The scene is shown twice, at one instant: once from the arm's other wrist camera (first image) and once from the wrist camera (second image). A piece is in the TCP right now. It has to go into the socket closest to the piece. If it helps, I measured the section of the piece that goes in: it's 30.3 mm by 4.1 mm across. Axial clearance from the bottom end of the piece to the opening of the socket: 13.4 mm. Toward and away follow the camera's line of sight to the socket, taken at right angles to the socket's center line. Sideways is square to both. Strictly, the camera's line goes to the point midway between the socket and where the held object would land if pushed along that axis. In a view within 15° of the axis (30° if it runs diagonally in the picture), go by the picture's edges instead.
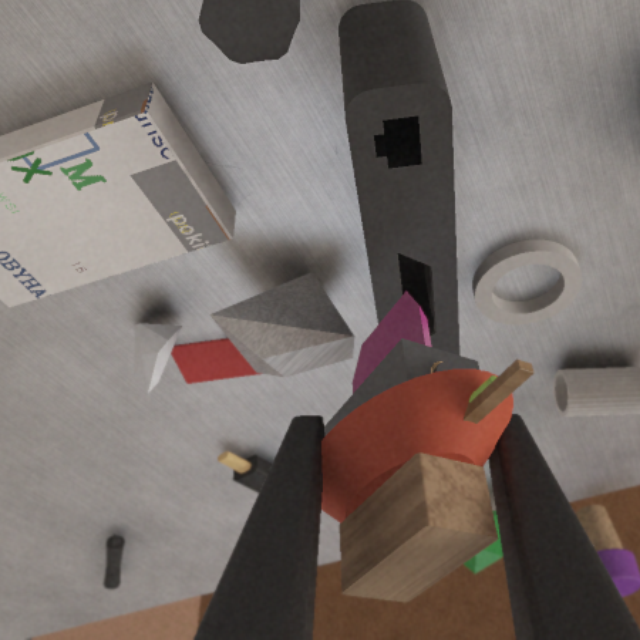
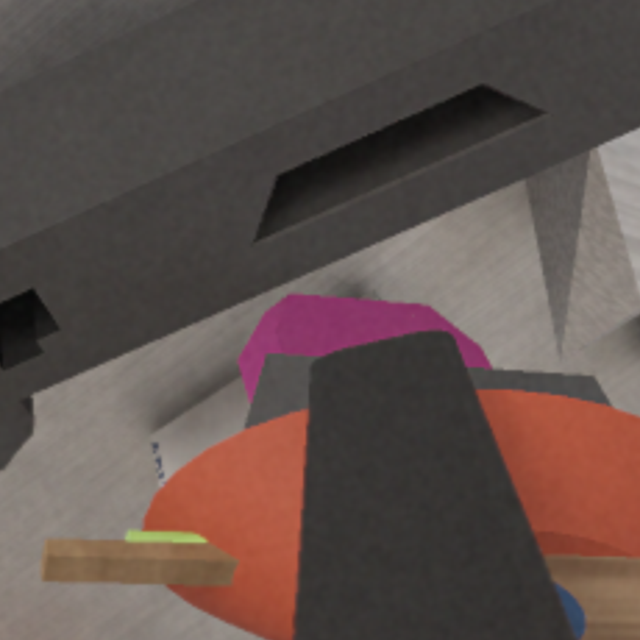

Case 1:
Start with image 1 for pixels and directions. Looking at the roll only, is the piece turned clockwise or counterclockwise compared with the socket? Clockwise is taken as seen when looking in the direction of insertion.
Clockwise

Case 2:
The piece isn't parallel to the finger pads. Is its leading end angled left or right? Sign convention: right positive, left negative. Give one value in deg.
-4

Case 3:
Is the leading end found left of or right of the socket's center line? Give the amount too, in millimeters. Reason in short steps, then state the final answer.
Leading end at (388, 320), socket at (418, 303)
Gap along the axis ≈ 13.4 mm
Pushed straight in, it lands at (383, 279)
Its miss has a component of 30.9 px left
Scale that way ≈ 3.95 px/mm
Offset = 30.9 / 3.95 = 7.8 mm
Answer: Left, 7.8 mm

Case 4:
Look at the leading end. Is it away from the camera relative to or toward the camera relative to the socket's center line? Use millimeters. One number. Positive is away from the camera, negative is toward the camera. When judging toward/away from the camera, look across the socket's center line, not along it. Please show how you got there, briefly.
Image 1: leading end at (388, 320), socket at (418, 303)
Image 2: leading end at (356, 308), socket at (389, 156)
Let g be the gap along the axis, d the offset away from image 1's camera, and s the offset to the right in image 1
s ≈ -7.8 mm
In image 1 it looks 2.9 mm out along the axis: 0.75 g + 0.66 d + 0.02 s = 2.9
In image 2 it looks -11.2 mm across the axis (right is positive): 1.0 d + 0.07 s = -11.2
Solving: g = 13.5 mm, d = -10.7 mm
Answer: -10.7

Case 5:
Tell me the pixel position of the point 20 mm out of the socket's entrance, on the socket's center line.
(428, 365)

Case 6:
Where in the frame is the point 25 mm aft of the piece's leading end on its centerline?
(398, 412)

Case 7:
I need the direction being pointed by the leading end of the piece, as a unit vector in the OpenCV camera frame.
[-0.08, -0.70, 0.71]

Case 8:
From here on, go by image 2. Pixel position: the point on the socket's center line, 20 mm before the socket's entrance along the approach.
(440, 253)

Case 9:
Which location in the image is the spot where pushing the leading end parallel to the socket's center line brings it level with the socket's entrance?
(329, 242)
